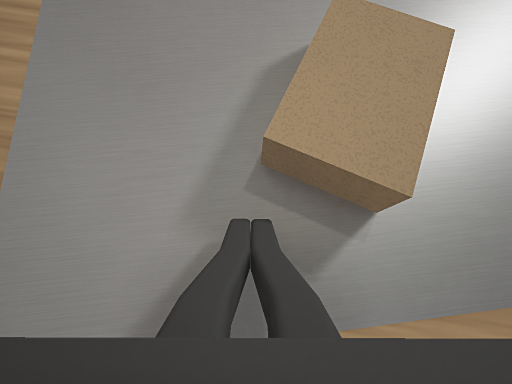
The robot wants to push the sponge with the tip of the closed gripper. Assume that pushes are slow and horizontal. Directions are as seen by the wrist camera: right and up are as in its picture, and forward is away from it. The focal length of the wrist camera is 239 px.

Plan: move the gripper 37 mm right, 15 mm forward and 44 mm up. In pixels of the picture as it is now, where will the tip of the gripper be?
(320, 143)

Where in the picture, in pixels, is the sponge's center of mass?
(356, 97)

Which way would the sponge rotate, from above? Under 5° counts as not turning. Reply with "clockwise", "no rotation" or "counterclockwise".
no rotation
